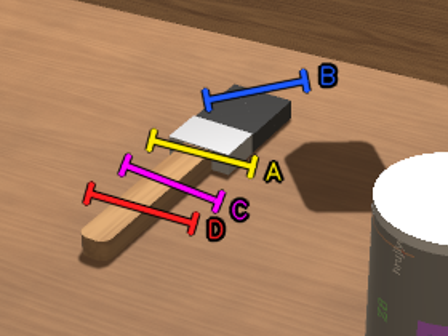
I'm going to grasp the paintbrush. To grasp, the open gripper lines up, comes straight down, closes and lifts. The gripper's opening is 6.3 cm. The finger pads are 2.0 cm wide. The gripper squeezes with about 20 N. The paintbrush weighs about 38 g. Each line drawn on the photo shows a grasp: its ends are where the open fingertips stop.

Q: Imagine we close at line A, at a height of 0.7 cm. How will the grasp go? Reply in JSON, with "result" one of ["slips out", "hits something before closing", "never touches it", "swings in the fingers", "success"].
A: {"result": "success"}
